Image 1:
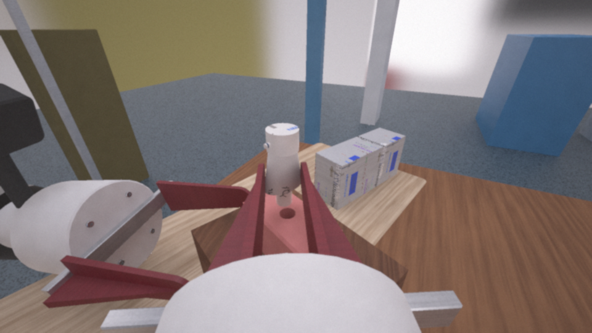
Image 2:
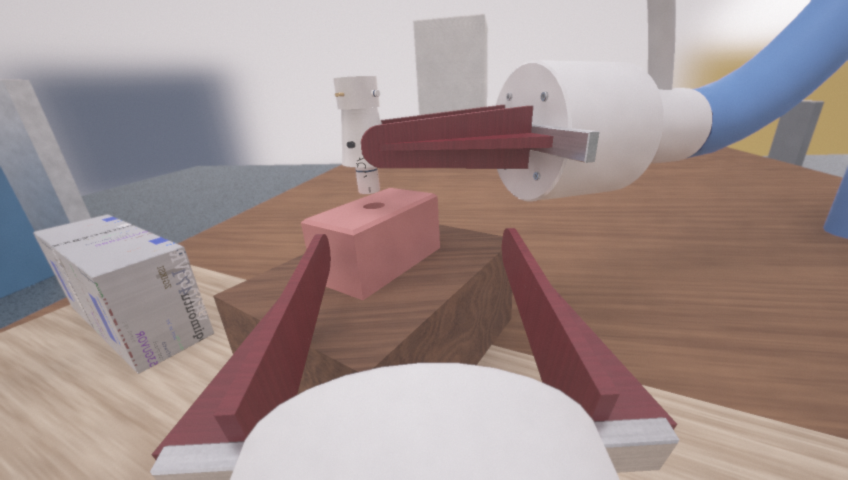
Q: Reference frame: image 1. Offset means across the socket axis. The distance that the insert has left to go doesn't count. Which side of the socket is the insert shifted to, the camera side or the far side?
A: The far side, 1.9 mm.

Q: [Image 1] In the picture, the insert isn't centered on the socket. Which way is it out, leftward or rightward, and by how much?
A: Leftward, 2.2 mm

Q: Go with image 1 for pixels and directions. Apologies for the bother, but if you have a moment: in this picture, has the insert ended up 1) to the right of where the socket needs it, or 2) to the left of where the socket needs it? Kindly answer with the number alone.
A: 2
